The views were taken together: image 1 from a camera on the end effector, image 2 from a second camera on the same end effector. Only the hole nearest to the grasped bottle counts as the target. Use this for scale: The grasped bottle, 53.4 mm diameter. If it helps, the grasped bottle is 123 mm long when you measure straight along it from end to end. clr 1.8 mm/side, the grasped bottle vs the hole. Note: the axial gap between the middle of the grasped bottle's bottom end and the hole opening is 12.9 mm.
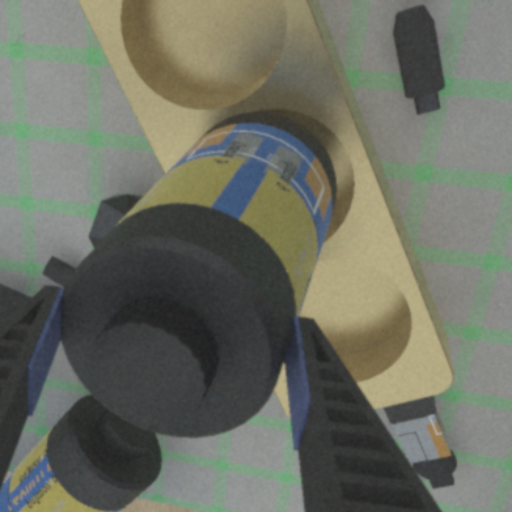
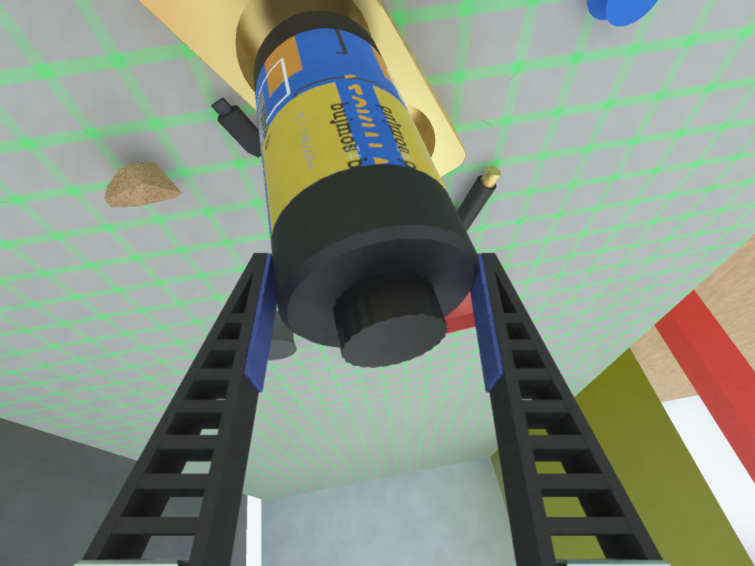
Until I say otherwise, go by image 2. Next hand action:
Swing the grasped bottle's back end 4 degrees left, pivoting on its leading end. Move the grasped bottle 4 mm left and 4 mm toward the camera. Then push it straight in.
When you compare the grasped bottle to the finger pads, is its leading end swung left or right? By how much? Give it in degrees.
Left, 13 degrees
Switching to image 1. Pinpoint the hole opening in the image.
(274, 187)
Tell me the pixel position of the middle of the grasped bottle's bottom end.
(259, 187)
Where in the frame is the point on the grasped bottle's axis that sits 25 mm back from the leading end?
(244, 212)
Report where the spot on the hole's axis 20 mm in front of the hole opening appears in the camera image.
(267, 206)
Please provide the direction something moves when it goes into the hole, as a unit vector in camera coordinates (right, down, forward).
[0.25, -0.49, 0.83]
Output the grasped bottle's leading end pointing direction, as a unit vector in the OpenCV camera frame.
[0.31, -0.48, 0.82]
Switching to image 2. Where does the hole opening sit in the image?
(306, 57)
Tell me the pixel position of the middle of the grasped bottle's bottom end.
(320, 81)
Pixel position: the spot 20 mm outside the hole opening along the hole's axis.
(309, 82)
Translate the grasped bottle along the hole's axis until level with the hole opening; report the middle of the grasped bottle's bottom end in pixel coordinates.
(317, 65)
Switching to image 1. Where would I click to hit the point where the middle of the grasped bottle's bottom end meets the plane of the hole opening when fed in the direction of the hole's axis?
(264, 175)
